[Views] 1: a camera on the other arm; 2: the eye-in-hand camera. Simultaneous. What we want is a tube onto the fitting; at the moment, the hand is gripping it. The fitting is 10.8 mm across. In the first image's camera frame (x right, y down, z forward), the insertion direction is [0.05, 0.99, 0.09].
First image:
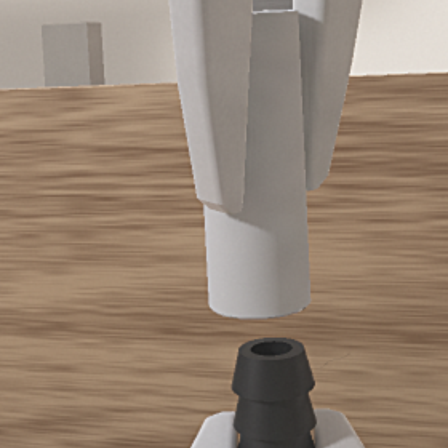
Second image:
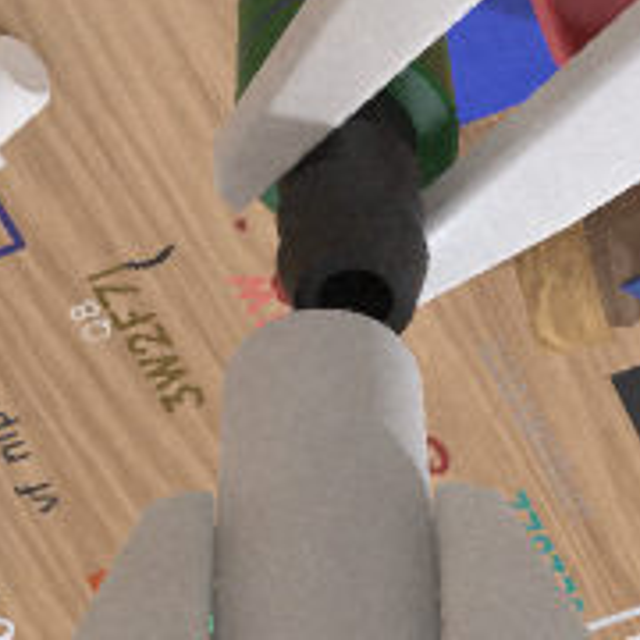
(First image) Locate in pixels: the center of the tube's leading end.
(260, 303)
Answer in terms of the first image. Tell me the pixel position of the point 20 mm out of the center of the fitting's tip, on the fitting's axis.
(264, 194)
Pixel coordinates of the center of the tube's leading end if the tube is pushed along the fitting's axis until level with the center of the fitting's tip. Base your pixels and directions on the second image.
(320, 345)
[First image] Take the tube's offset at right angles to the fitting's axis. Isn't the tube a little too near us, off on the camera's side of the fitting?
No
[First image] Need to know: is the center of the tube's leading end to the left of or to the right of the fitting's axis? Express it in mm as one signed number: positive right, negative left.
-1
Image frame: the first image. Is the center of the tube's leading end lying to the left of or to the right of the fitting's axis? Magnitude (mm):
1 mm left
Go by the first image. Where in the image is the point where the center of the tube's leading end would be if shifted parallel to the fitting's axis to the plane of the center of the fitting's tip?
(261, 337)
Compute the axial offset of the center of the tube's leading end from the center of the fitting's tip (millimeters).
5
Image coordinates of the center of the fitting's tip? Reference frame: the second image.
(354, 301)
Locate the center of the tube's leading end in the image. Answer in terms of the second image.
(321, 388)
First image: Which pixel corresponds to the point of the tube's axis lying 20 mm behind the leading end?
(252, 153)
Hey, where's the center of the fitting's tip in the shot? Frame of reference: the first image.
(271, 348)
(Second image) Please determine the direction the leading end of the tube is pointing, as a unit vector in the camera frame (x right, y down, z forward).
[-0.04, -0.39, 0.92]
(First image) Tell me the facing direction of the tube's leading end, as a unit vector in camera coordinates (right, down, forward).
[0.05, 0.99, 0.09]
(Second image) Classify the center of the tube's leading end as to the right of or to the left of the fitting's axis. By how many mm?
2 mm left
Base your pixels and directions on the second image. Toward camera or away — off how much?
4 mm away from the camera.
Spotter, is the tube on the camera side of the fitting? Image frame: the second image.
No
